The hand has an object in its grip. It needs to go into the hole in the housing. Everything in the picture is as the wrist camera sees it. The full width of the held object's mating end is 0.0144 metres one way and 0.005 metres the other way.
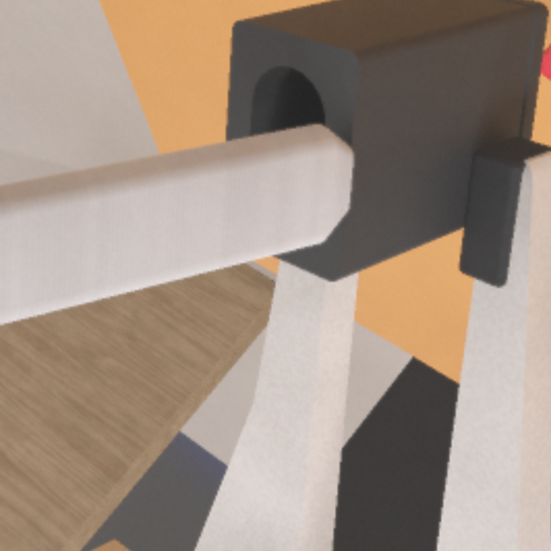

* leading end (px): (342, 178)
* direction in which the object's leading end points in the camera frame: [0.85, -0.13, 0.51]

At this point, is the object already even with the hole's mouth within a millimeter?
yes
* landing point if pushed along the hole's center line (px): (344, 177)

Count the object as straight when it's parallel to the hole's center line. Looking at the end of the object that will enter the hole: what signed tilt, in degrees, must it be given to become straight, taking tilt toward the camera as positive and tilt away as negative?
-5.6°

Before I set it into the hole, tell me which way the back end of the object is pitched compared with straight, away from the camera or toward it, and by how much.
Away from the camera by 5.6°

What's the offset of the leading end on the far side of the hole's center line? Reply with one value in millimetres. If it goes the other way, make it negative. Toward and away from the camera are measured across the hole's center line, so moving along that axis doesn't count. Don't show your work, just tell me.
-7.5

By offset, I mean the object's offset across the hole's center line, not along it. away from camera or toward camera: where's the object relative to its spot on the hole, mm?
toward camera, 7.5 mm

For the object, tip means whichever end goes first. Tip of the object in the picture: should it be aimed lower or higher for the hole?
higher

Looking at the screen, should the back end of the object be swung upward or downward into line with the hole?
downward

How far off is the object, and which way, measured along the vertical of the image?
5.4 mm toward the bottom

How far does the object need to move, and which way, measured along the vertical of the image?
5.4 mm toward the top
